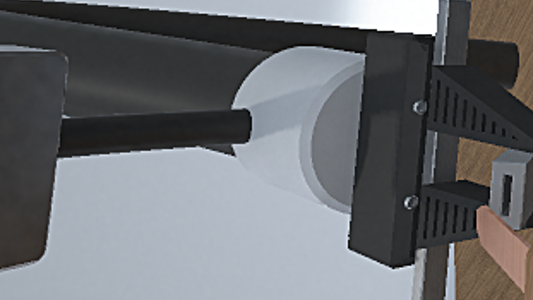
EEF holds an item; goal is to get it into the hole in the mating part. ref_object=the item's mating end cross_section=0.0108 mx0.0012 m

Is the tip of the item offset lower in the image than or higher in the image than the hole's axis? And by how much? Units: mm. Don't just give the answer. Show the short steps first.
Tip at (477, 218), hole at (506, 195)
Gap along the axis ≈ 3.8 mm
Pushed straight in, it lands at (480, 215)
Its miss has a component of 19.4 px toward the bottom of the picture
Scale that way ≈ 3.43 px/mm
Offset = 19.4 / 3.43 = 5.7 mm
So: lower, 5.7 mm

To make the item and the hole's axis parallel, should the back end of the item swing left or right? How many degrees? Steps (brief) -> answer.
Tip at (477, 218)
50 mm back along its center line: (524, 266)
If it were straight, that would be at (429, 271)
The difference has a component of 90.9 px right
At about 4.36 px/mm, that's 90.9 / 4.36 = 20.8 mm
Its back end leans asin(20.8 / 50) = 25° that way, so its tip points left
So: left, 25 degrees

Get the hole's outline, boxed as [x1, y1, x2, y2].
[501, 175, 512, 216]

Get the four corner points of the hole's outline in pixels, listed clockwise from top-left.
(504, 175), (512, 175), (508, 216), (501, 215)

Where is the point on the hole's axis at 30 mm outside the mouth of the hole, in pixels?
(485, 220)
